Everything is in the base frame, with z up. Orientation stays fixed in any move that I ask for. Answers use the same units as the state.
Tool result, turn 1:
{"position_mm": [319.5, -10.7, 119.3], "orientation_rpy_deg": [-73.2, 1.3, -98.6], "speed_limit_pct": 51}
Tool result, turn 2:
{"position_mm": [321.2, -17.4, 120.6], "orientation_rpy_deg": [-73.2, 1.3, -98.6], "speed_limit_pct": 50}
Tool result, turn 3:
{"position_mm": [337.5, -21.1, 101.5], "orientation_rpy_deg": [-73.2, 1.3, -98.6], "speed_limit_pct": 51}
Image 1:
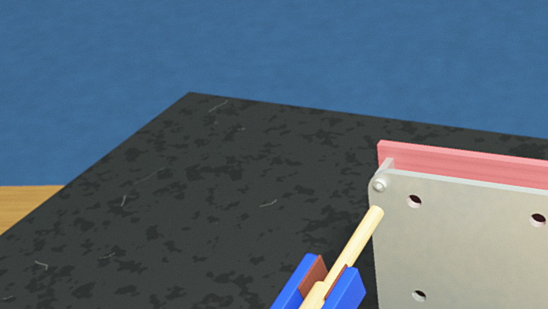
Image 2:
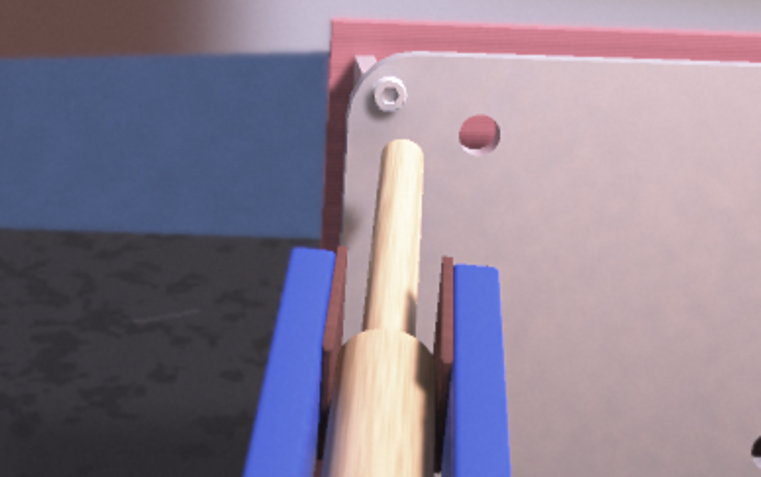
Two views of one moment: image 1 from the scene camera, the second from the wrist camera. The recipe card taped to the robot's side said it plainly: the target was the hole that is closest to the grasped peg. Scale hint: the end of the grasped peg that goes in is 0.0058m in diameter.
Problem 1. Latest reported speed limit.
51%
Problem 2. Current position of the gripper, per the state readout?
[337.5, -21.1, 101.5]
